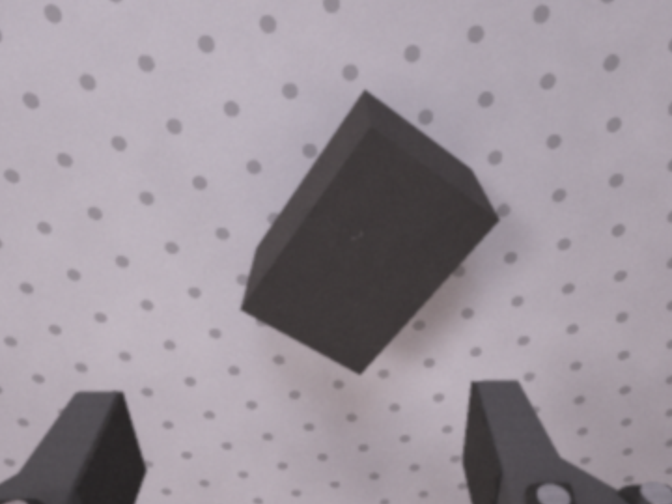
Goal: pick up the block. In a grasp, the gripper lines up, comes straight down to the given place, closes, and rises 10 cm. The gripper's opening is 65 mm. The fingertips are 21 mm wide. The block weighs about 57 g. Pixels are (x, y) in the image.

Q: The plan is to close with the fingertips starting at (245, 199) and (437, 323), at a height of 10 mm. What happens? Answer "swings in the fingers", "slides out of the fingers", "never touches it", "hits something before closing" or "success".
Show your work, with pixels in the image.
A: Way in: clear.
The fingers overlap it by 23 mm from their tips.
Width at the pads: 35 mm
Once gripped, the pads press on it head-on.
Weight: about 57 g
Center of mass: (362, 235), 12 mm horizontally from the middle of where it's gripped
The pads can hold that.
Answer: success
